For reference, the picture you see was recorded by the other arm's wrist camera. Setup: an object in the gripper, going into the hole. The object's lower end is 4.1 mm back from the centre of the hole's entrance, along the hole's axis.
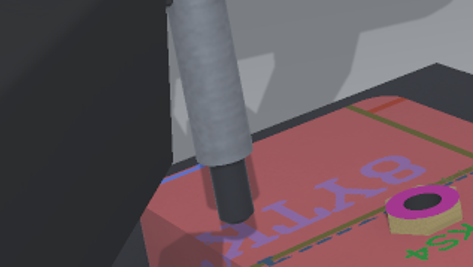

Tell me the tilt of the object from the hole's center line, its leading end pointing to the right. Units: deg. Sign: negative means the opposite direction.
0
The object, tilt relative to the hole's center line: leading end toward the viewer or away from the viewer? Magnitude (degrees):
Away, 1°
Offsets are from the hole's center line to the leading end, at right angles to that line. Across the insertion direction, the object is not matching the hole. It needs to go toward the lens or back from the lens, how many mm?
Back from the lens, 1 mm.
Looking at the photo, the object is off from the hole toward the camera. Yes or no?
Yes
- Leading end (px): (237, 218)
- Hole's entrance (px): (422, 201)
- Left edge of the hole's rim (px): (403, 205)
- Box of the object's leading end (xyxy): [225, 212, 249, 224]
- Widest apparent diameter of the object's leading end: 25 px
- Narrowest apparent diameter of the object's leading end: 10 px
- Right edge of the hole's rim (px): (441, 197)
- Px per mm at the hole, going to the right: 6.2
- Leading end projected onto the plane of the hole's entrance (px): (241, 242)
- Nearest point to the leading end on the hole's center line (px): (419, 178)
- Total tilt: 1°
